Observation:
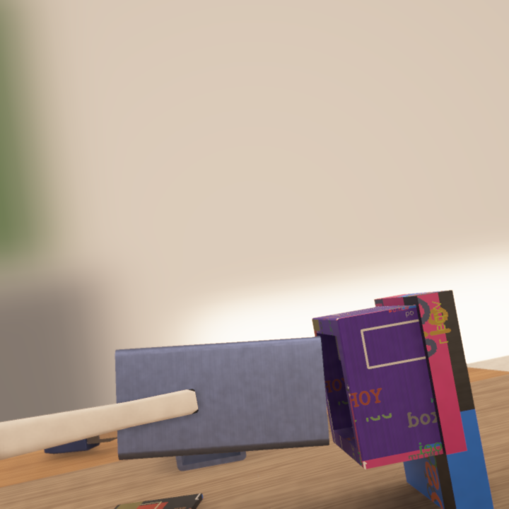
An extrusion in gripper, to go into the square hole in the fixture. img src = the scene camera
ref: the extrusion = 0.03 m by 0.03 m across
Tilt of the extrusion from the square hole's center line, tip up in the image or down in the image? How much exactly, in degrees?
Down, 7 degrees
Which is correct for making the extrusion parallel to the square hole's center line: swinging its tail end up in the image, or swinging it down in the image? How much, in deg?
Down, 7 degrees
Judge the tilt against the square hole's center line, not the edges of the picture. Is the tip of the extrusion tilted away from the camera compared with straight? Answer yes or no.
no
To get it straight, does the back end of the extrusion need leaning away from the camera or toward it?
Toward the camera
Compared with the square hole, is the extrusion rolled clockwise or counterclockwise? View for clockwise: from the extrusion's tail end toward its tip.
Counterclockwise
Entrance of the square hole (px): (334, 386)
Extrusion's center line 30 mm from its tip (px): (218, 397)
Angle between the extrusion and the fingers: 9 degrees
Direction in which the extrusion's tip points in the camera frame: [1.00, -0.06, 0.03]
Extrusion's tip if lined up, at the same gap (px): (319, 389)
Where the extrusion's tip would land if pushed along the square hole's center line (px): (335, 387)
